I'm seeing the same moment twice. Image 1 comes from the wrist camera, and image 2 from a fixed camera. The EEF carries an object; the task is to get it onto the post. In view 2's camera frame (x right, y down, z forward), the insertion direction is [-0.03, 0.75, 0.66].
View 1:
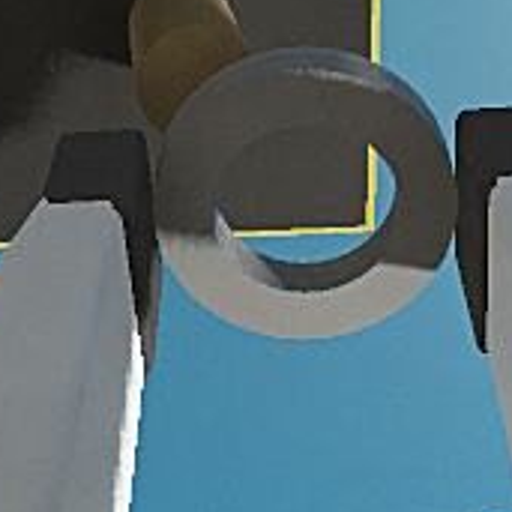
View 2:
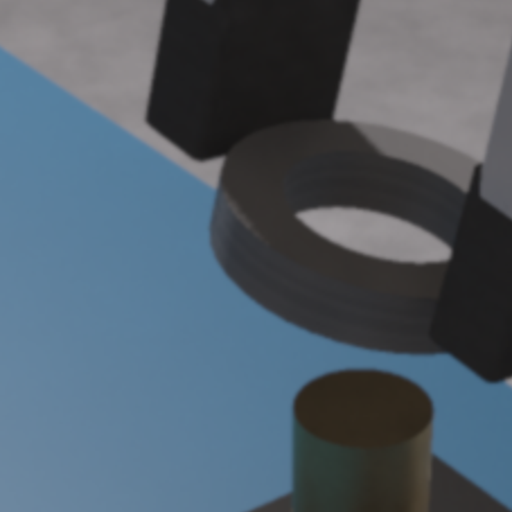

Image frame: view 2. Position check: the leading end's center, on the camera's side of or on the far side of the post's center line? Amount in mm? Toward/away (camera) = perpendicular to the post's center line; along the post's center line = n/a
far side, 15.8 mm

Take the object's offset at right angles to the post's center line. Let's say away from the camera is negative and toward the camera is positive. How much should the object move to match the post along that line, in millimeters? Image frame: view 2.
+15.8 mm

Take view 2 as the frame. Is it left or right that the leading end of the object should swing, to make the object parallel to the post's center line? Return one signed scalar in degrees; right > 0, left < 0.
10.7

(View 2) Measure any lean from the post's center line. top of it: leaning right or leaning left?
right

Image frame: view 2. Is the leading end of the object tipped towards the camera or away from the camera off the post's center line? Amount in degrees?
towards, 0.4 deg
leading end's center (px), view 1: (304, 184)
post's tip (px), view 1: (198, 85)
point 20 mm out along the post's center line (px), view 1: (212, 132)
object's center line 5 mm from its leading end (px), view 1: (306, 203)
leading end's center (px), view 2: (370, 262)
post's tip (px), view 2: (363, 407)
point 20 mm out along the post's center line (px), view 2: (368, 240)
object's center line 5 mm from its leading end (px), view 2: (380, 222)
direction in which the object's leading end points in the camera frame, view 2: [-0.22, 0.74, 0.64]
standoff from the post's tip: 8.1 mm
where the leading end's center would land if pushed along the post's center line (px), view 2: (368, 326)
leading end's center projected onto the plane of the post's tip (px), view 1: (295, 163)
